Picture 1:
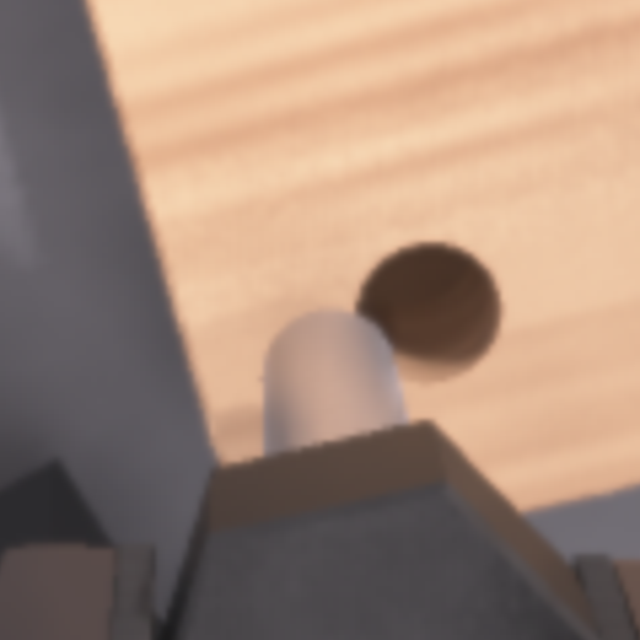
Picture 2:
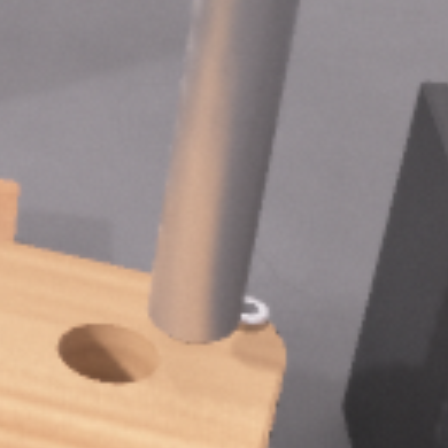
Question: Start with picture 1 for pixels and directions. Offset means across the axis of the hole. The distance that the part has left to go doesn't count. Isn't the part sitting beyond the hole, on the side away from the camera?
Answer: Yes
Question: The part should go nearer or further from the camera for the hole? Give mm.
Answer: Nearer, 1 mm.
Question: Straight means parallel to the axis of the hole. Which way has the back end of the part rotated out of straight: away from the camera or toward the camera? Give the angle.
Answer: Toward the camera, 4°
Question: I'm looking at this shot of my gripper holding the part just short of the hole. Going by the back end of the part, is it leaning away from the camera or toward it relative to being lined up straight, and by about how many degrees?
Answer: Toward the camera, 4°
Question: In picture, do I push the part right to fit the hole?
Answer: Yes
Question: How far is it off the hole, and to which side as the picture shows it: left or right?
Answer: 8 mm to the left
